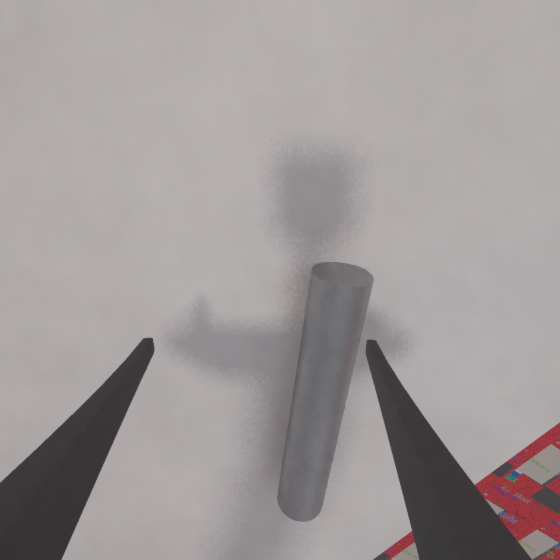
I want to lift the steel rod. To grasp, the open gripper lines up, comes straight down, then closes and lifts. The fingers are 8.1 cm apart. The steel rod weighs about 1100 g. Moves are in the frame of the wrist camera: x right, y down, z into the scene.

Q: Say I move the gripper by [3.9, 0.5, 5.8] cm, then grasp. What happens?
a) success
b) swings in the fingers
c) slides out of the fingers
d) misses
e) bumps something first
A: c

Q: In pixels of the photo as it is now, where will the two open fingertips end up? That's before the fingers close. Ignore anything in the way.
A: [262, 336] and [415, 337]

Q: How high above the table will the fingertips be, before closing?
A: 2.7 cm
